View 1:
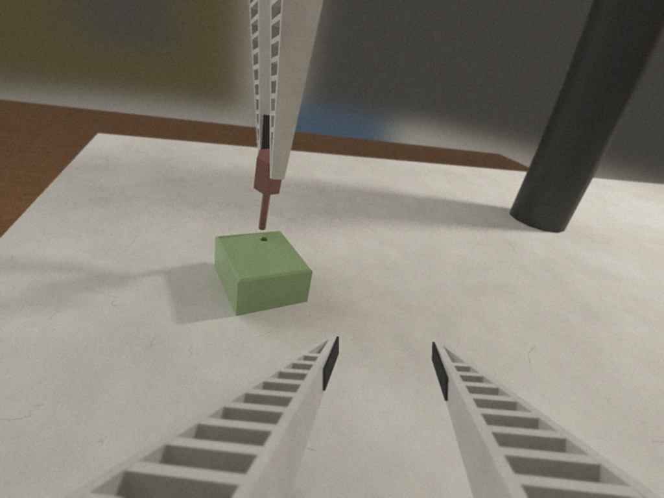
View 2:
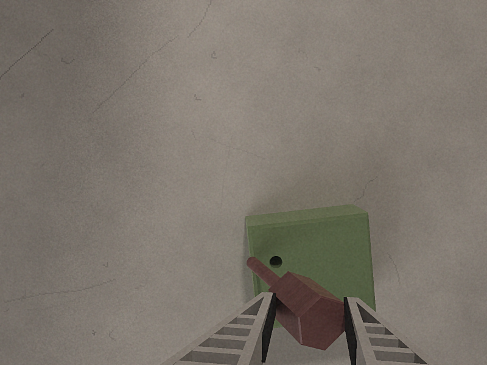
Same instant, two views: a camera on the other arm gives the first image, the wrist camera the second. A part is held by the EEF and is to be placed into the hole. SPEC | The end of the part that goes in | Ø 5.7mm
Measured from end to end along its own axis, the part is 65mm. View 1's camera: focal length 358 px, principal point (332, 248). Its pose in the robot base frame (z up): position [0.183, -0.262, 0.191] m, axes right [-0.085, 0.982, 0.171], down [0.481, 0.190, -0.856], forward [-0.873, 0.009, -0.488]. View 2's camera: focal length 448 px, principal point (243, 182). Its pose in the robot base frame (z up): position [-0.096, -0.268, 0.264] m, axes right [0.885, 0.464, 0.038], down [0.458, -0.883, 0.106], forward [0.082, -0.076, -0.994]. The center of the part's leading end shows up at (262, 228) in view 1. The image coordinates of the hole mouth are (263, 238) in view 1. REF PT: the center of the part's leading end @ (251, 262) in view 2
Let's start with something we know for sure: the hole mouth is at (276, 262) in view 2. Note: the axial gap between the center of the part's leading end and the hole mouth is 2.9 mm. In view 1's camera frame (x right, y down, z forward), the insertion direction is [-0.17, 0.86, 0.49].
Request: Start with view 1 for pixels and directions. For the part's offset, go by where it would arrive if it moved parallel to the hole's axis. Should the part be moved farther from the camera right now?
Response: No
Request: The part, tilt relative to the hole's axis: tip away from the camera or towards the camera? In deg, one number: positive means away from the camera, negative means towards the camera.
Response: 18.0
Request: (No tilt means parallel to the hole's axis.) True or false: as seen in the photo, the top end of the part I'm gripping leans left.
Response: False
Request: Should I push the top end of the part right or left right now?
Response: Left
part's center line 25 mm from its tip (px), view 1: (265, 203)
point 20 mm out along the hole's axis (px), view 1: (266, 214)
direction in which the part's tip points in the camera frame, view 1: [-0.24, 0.65, 0.72]
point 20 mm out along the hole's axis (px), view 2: (281, 275)
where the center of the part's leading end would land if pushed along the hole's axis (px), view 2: (251, 260)
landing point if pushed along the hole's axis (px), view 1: (261, 231)
